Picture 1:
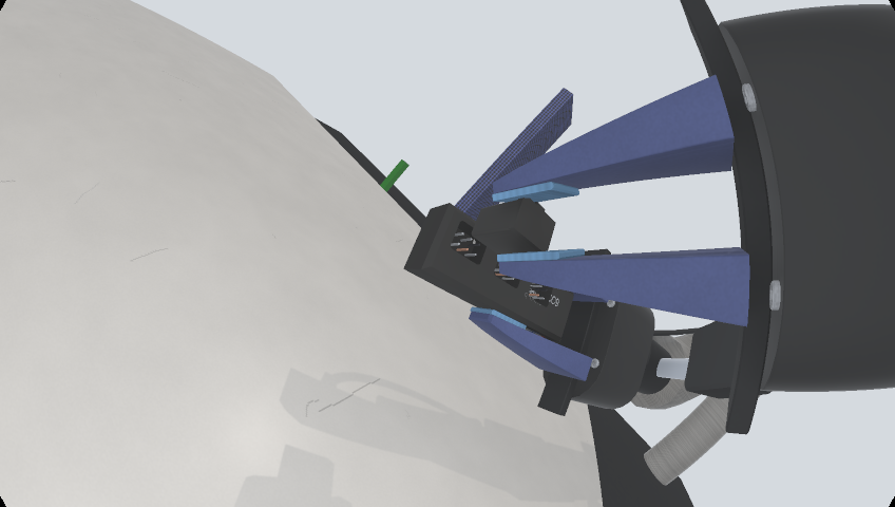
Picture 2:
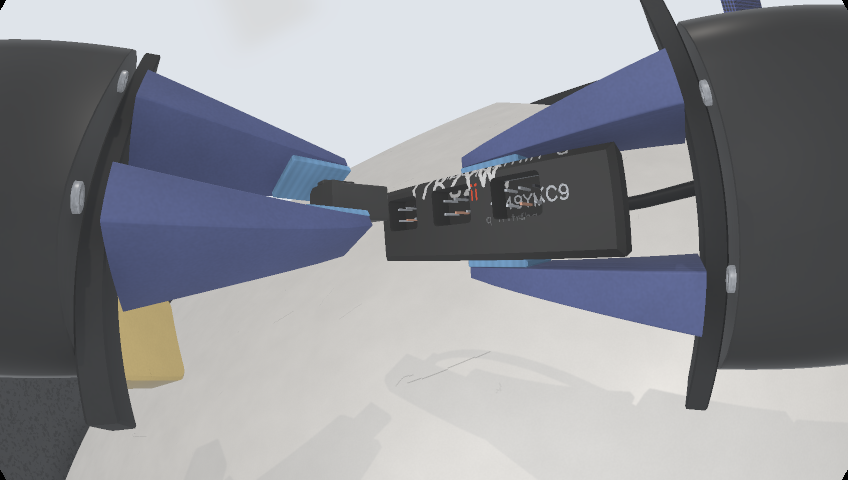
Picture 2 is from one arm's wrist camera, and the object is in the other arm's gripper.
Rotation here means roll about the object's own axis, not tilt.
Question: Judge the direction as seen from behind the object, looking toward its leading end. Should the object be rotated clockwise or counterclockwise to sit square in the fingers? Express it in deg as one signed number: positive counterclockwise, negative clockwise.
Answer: 32
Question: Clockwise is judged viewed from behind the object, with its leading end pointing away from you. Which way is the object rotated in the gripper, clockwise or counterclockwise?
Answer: clockwise
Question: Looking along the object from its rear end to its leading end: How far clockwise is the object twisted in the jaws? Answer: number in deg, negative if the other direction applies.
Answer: 32
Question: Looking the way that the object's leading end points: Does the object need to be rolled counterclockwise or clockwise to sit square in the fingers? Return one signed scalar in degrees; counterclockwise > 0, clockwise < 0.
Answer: 32
